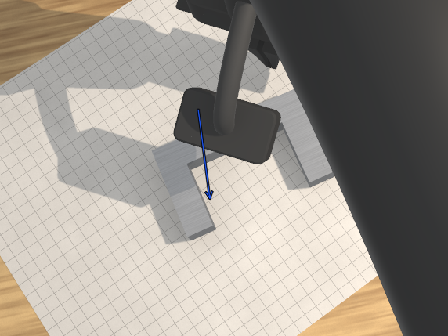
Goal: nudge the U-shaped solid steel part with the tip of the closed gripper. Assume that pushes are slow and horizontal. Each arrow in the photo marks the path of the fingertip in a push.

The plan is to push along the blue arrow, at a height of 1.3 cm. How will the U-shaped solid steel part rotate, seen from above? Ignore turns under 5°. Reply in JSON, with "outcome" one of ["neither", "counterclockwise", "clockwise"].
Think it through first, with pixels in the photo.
The push goes from [198, 109] to [209, 198].
In the photo, it goes mostly down.
The center of mass is at [239, 153].
The push's line passes left of the center of mass.
Pushing down, left of the center of mass, turns it counterclockwise.
Answer: {"outcome": "counterclockwise"}
